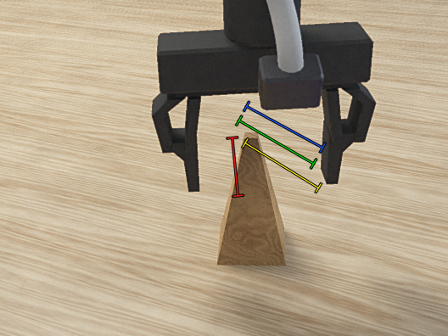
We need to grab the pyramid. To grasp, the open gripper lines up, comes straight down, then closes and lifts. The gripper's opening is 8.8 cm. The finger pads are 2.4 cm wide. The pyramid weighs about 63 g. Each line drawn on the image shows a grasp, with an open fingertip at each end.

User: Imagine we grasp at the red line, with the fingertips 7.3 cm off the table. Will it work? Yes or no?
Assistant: Yes
